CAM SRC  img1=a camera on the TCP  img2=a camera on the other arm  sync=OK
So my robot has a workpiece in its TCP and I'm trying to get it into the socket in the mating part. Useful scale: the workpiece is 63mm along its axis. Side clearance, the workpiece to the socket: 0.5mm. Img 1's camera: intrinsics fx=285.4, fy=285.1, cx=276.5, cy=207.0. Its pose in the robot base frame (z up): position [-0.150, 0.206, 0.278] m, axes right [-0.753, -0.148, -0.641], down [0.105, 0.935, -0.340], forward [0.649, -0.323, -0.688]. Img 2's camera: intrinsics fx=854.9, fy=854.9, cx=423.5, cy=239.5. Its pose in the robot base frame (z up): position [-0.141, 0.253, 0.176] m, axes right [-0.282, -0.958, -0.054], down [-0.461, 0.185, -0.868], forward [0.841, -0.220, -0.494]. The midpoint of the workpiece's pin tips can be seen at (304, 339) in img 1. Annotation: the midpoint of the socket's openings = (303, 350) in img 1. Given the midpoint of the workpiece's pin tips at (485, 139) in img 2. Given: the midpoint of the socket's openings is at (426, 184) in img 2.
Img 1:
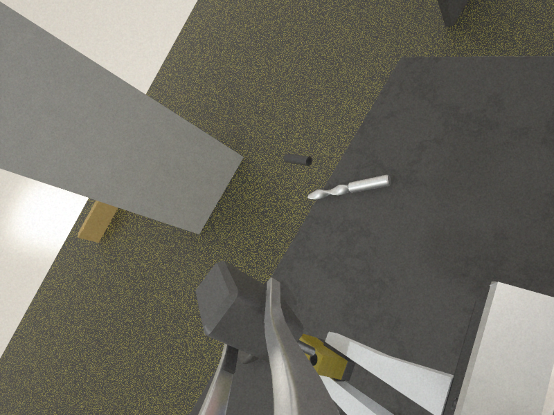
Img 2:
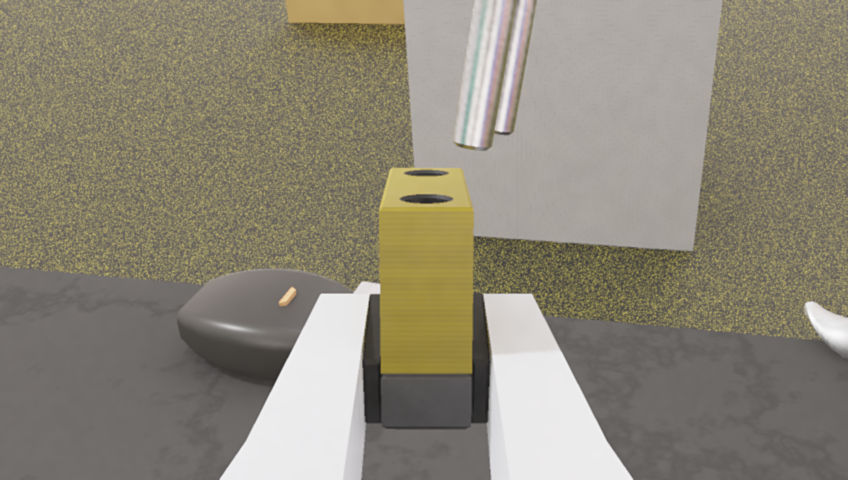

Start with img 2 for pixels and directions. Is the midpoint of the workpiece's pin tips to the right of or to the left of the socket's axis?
right

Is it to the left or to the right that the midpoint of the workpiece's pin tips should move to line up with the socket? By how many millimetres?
left, 7.1 mm

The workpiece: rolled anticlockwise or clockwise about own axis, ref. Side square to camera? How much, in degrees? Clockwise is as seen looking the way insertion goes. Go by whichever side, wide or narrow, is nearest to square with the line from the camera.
clockwise, 8°

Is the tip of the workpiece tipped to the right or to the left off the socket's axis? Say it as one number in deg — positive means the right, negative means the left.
-9

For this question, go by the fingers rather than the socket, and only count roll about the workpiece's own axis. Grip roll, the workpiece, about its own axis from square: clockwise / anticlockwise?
anticlockwise

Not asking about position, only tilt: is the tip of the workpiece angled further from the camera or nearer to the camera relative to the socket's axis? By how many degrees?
0°

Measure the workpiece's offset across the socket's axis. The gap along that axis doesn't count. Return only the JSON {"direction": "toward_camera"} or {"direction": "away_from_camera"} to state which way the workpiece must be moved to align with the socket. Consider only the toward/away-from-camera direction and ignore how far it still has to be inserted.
{"direction": "away_from_camera"}

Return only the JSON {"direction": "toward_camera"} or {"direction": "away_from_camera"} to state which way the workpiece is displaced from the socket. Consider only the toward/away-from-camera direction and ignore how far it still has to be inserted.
{"direction": "toward_camera"}

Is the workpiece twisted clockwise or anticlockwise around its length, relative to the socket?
clockwise

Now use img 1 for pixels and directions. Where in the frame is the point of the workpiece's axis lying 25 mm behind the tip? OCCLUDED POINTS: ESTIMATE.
(271, 323)

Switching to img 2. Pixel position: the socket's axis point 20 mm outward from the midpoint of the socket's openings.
(426, 20)

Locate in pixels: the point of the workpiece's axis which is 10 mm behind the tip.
(499, 54)

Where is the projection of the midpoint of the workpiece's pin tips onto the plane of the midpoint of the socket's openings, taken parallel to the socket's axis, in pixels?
(484, 190)

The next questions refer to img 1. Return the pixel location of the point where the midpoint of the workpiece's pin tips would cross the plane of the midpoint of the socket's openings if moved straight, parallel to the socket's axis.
(312, 342)
